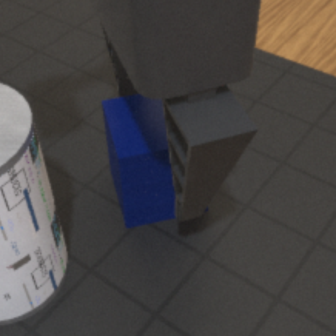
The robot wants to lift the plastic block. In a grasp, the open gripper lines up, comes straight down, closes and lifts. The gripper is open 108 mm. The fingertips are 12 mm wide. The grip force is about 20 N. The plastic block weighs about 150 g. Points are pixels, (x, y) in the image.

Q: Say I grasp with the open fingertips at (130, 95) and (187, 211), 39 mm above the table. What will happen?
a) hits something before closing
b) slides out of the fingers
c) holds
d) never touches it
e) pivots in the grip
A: c
